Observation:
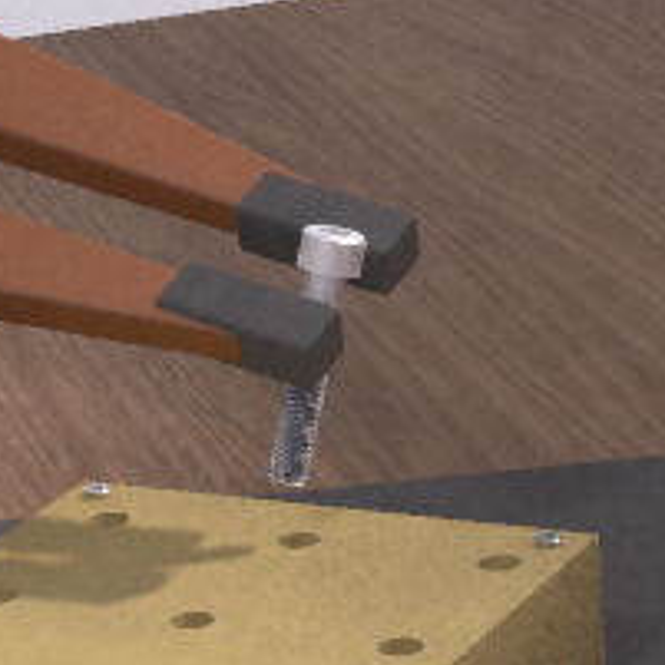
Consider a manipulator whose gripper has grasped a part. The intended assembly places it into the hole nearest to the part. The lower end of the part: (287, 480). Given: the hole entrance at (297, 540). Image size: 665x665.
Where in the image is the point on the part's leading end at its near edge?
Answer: (288, 485)
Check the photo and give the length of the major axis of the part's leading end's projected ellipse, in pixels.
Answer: 39 px
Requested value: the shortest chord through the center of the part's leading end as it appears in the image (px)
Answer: 10 px
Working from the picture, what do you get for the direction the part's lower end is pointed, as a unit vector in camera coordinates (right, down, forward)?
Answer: [-0.17, 0.95, 0.27]
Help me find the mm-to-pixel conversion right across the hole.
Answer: 6.7
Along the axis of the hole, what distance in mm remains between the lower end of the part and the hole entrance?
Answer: 10.1 mm
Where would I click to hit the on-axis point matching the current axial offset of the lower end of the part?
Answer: (292, 476)
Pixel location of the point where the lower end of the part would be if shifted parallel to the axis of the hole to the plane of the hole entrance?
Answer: (292, 544)
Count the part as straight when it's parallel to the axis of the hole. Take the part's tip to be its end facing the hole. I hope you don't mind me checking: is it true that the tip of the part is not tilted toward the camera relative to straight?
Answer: No
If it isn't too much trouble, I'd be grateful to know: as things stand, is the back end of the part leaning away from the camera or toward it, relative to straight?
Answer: Away
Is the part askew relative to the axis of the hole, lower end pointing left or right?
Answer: Left
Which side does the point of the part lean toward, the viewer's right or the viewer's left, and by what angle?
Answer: The viewer's left, 15°
